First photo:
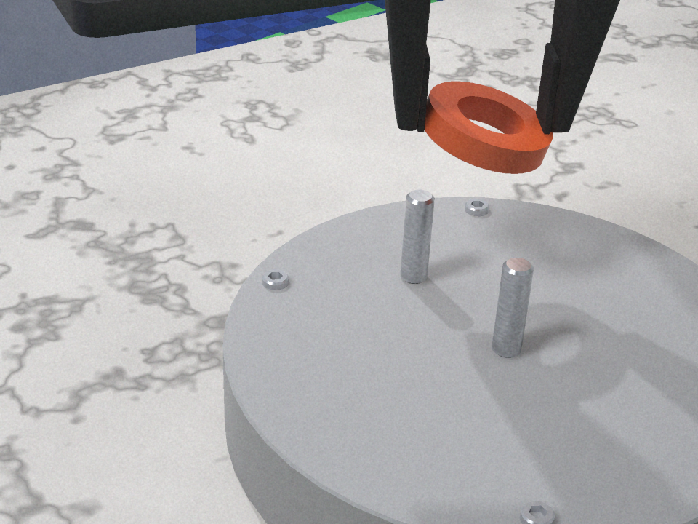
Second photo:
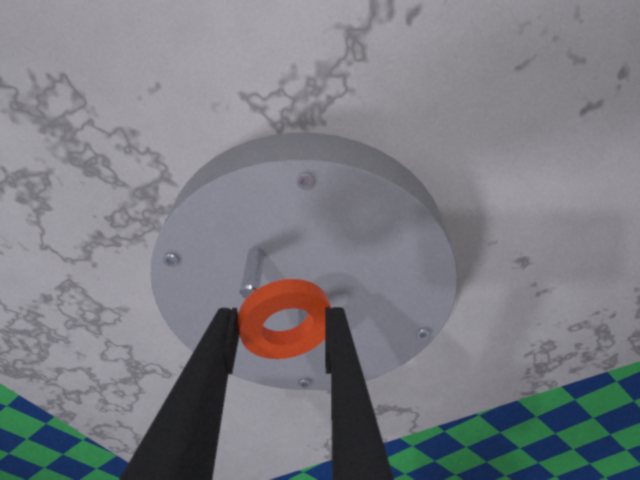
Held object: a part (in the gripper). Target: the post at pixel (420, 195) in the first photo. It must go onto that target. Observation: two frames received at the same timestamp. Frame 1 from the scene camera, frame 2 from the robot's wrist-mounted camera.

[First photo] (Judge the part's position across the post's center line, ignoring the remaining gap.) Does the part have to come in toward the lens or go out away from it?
in

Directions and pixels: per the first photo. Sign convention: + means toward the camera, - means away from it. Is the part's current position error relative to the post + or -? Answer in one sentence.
The error is -.

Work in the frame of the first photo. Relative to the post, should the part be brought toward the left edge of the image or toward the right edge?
It should be brought toward the left edge.

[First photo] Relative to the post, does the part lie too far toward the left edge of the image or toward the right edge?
It lies too far toward the right edge.

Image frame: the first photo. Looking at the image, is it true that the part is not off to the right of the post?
No

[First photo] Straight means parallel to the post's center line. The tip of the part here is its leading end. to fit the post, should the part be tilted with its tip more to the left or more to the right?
right

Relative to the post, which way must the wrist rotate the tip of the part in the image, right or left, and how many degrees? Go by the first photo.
Right, 14 degrees

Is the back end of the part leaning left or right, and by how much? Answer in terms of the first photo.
Right, 14°
